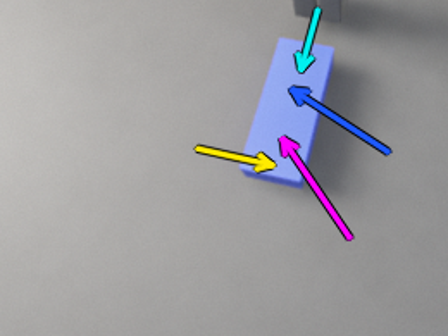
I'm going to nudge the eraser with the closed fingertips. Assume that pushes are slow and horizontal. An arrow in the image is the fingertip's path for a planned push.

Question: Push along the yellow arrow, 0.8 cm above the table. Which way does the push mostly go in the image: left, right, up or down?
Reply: right

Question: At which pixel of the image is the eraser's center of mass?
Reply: [290, 110]

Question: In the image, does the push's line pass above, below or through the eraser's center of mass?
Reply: Below it

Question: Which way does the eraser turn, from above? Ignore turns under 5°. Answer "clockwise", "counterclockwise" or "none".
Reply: counterclockwise
